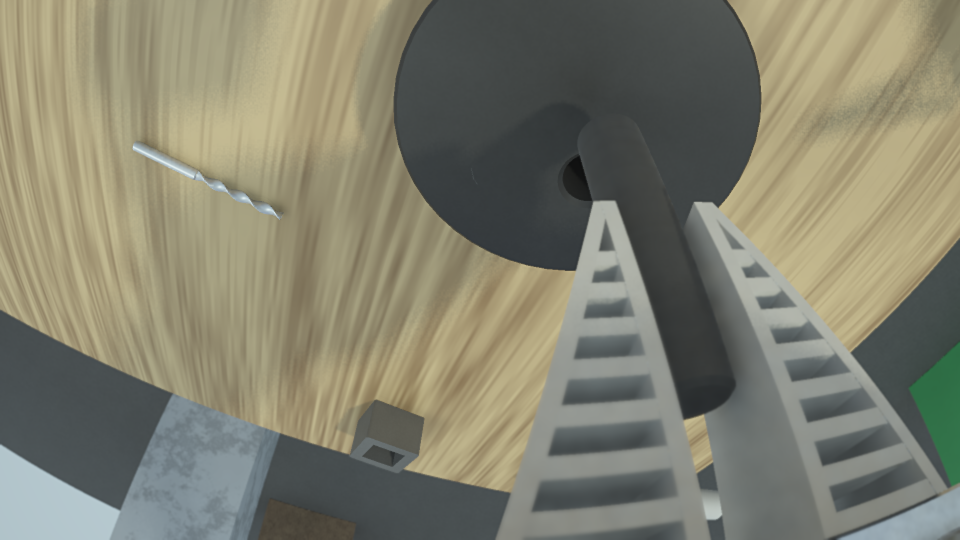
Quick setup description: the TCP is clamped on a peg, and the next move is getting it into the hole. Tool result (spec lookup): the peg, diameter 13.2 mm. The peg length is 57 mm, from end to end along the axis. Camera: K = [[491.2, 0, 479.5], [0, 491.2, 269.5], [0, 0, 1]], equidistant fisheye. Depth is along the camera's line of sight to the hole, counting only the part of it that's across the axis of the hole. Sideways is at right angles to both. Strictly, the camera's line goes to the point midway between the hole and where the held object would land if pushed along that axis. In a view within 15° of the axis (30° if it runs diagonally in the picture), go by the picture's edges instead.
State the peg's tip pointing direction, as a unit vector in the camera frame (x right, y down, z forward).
[-0.03, -0.77, 0.63]
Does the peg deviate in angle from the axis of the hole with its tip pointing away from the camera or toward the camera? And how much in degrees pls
Toward, 10.9°
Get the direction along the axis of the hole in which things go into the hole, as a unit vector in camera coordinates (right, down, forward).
[0.06, -0.65, 0.76]
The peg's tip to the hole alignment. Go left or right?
Left
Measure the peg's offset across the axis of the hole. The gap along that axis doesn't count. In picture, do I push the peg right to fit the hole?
No
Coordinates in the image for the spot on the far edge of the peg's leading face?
(613, 158)
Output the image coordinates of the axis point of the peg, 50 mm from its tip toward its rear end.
(678, 357)
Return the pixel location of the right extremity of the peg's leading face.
(634, 130)
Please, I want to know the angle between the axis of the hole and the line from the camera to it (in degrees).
31.3°
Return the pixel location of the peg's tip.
(608, 138)
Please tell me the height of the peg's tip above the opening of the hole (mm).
12 mm
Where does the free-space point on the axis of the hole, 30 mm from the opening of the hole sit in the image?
(609, 259)
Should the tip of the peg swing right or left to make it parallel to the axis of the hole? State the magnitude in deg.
Right, 0.9°
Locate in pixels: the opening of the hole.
(590, 180)
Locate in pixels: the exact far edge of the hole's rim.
(597, 202)
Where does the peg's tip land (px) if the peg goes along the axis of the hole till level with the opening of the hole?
(599, 115)
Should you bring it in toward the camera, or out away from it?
Out away from it
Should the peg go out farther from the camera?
Yes
